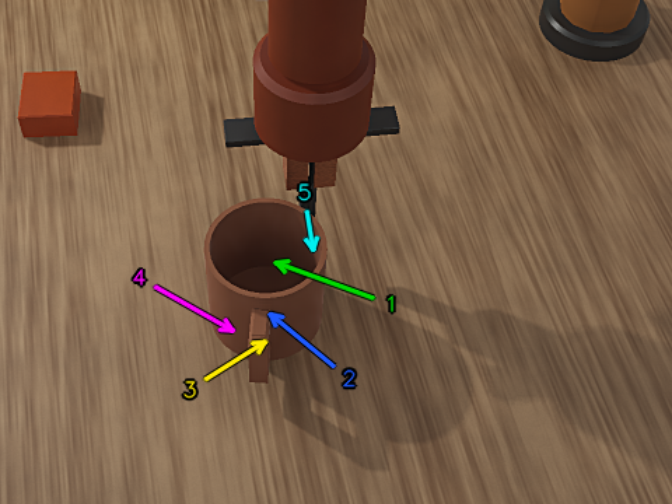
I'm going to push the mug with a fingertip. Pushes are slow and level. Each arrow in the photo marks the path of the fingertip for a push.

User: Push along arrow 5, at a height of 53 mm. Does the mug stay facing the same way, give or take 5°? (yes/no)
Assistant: no
